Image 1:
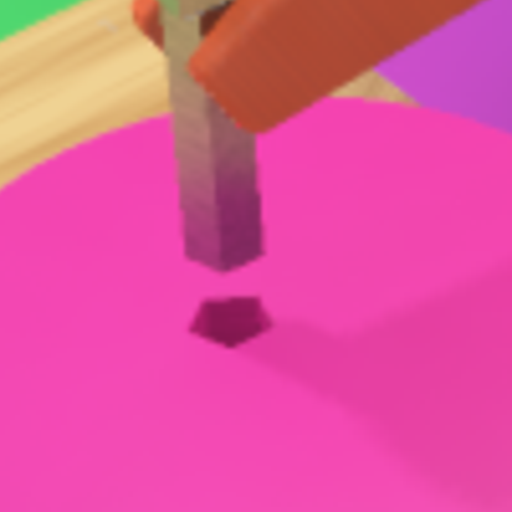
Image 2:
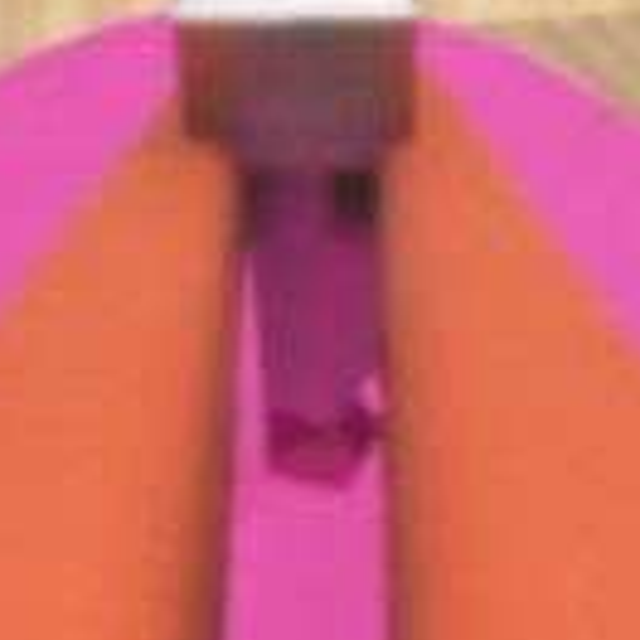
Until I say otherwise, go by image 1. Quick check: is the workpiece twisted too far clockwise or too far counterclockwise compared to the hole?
clockwise
